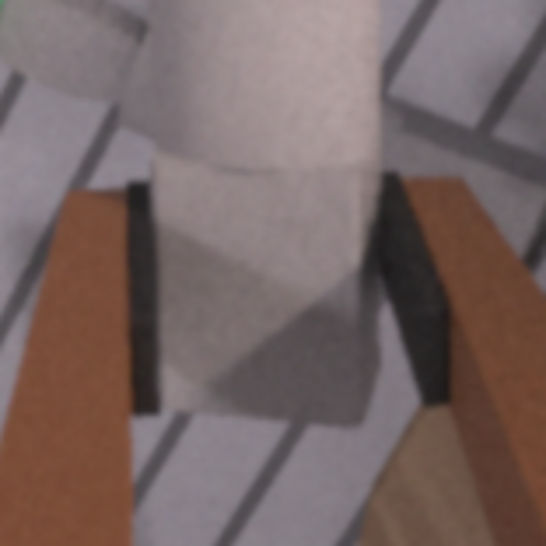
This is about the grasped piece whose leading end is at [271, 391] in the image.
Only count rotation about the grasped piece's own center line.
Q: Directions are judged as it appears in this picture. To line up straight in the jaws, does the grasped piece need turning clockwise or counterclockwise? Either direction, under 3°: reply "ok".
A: counterclockwise

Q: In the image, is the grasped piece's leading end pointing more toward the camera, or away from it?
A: away

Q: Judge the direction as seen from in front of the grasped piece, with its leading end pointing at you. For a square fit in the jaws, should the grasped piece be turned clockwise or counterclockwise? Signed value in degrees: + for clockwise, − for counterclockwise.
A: 16.0
